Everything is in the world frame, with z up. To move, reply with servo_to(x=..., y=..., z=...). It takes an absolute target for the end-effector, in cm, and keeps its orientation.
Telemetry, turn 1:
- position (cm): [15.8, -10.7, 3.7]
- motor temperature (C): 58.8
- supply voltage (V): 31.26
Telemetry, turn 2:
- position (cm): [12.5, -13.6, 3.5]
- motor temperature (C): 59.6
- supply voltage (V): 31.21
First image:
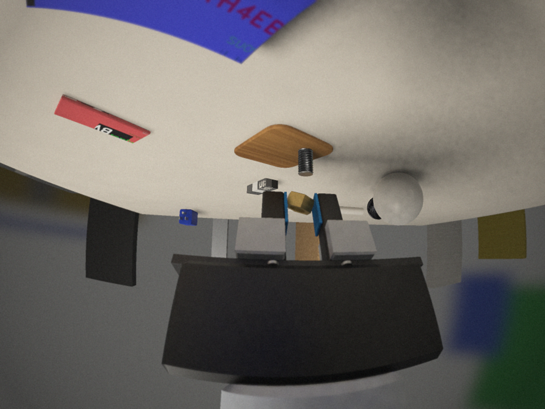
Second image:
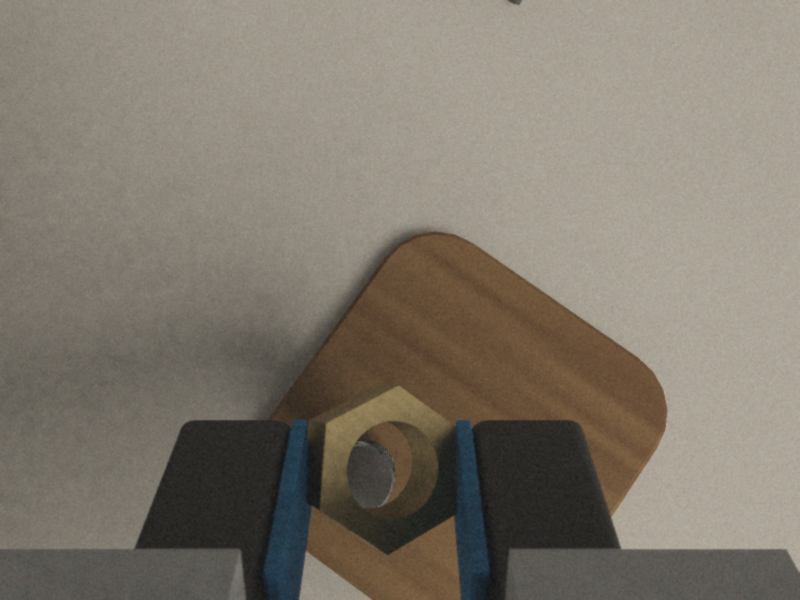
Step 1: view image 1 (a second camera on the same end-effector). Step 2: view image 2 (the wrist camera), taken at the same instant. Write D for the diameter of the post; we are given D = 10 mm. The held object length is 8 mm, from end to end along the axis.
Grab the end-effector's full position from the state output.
[12.5, -13.6, 3.5]
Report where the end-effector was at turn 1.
[15.8, -10.7, 3.7]
